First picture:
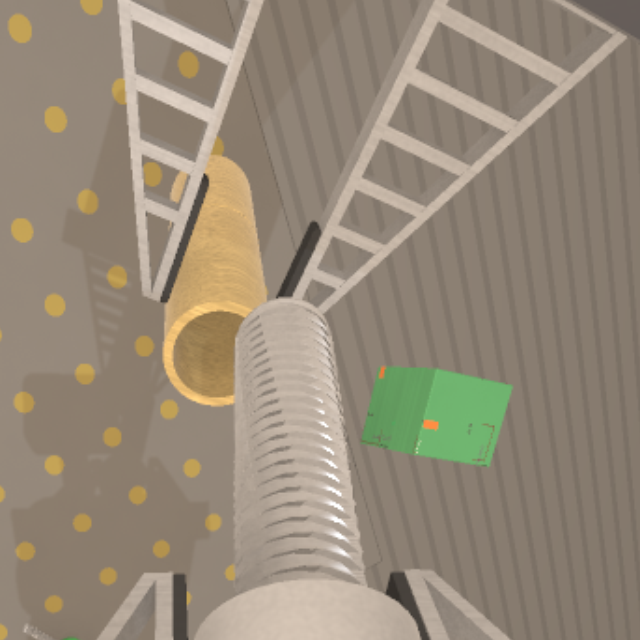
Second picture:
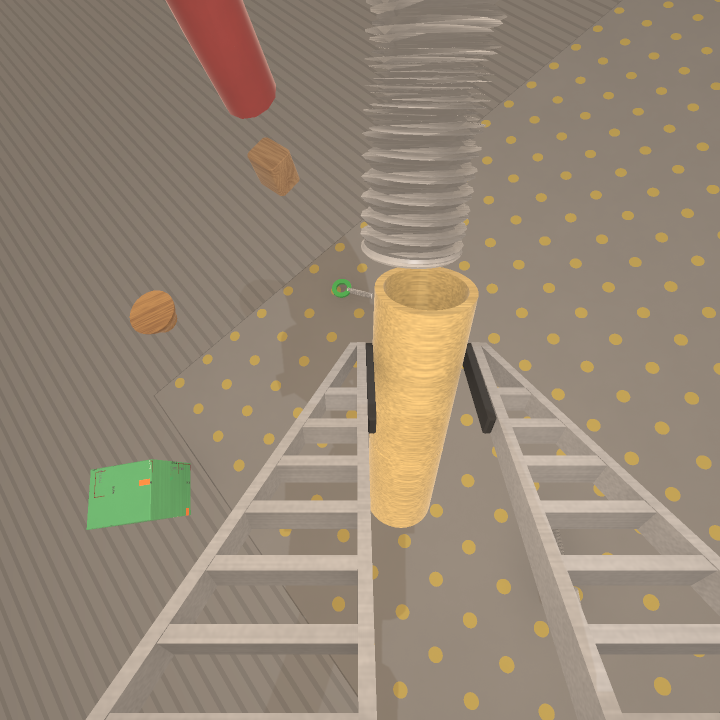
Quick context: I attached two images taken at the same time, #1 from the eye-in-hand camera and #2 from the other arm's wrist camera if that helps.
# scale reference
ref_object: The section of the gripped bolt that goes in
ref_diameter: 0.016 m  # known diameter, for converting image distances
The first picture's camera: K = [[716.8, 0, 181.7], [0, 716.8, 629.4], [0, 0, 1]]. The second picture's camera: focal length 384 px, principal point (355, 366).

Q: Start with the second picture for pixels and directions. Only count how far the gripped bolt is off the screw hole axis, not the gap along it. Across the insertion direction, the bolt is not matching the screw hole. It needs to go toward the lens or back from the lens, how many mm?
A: Back from the lens, 13 mm.
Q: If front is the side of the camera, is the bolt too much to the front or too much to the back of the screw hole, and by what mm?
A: Too much to the front, 13 mm.
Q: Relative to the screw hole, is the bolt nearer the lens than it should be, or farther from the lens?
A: Nearer
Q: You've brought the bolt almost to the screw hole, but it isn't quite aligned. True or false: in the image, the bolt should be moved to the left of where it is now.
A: False
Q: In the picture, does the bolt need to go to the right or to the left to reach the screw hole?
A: It needs to go to the right.
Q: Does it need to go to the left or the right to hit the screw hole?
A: right
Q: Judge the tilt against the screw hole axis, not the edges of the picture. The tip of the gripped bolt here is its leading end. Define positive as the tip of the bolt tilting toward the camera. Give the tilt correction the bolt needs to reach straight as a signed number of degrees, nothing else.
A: -4
